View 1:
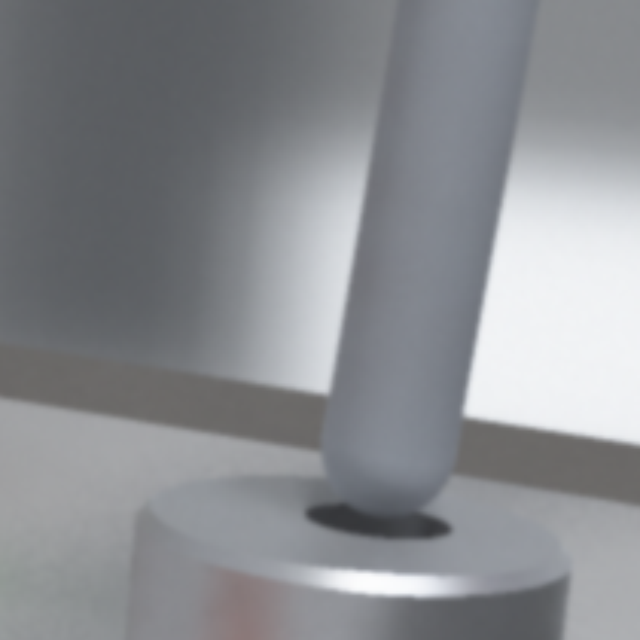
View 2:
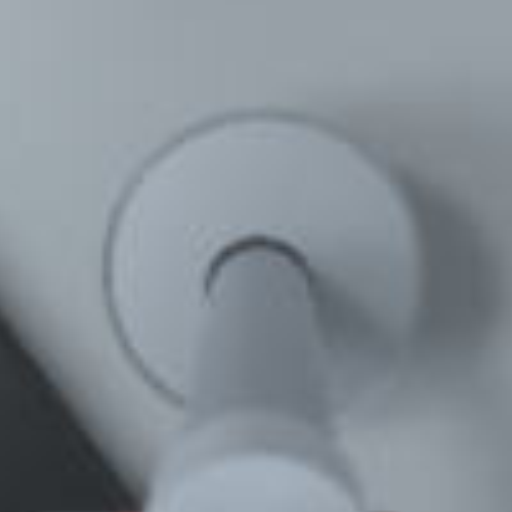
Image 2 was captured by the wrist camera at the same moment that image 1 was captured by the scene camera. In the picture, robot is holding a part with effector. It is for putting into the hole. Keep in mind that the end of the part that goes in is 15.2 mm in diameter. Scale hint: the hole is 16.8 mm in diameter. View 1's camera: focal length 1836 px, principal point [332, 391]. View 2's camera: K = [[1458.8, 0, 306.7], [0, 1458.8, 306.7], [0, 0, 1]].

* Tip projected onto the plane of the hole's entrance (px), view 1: [375, 521]
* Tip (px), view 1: [376, 514]
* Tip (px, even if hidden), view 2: [259, 290]
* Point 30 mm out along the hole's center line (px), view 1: [407, 255]
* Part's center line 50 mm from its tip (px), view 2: [258, 372]
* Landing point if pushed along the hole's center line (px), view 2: [259, 289]
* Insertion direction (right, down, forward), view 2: [-0.06, -0.13, 0.99]
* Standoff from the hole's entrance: 0.8 mm
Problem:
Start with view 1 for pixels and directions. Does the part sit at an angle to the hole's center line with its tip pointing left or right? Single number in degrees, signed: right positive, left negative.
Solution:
-4
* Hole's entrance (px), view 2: [259, 291]
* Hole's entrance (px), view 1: [378, 521]
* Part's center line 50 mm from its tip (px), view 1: [456, 69]
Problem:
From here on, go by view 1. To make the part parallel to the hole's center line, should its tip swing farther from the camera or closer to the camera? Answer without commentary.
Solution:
Farther
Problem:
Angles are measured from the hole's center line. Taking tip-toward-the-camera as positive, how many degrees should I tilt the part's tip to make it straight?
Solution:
-2 degrees
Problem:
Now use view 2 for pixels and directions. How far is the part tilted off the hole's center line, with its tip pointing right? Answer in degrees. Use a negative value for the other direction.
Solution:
1
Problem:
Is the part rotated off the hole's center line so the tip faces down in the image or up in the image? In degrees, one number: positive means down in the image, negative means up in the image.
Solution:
-4
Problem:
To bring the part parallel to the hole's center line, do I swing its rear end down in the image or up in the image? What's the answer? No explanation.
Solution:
Up
